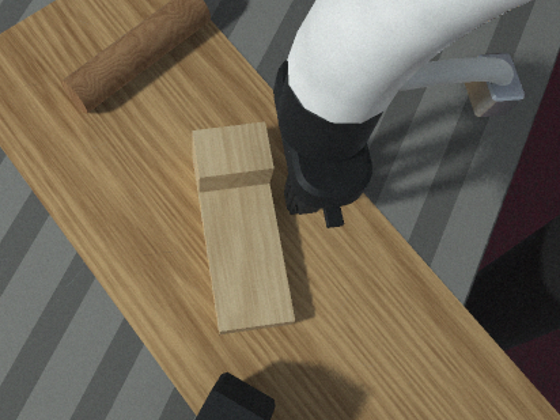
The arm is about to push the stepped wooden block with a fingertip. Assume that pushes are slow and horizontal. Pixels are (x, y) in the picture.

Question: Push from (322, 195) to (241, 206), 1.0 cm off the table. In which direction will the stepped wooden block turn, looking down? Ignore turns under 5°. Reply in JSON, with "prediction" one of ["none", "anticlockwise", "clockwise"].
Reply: {"prediction": "none"}

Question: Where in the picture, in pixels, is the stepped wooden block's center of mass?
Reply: (237, 204)

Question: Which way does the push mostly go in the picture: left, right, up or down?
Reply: left
